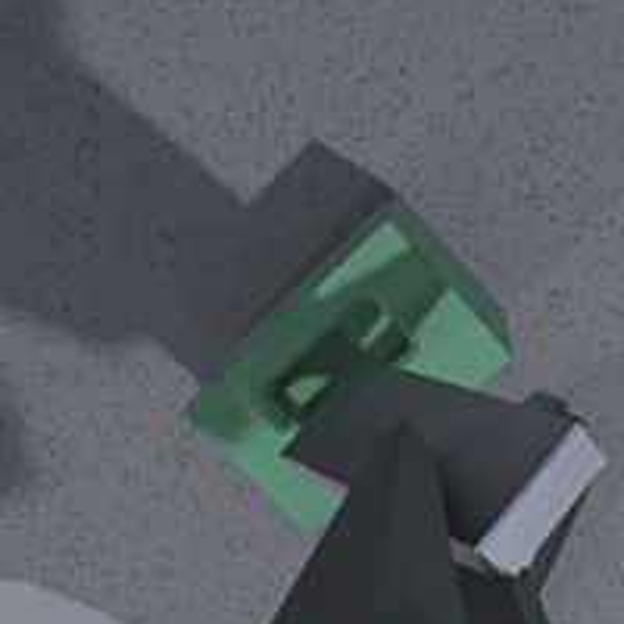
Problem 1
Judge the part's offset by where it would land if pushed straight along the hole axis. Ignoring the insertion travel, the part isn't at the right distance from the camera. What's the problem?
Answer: It's too far from the camera.
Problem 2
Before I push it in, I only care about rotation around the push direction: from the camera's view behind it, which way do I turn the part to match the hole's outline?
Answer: Counterclockwise
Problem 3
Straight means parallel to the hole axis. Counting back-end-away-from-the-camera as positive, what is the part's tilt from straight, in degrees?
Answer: -17.1 degrees
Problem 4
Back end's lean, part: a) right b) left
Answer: a
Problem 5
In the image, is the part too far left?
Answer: No
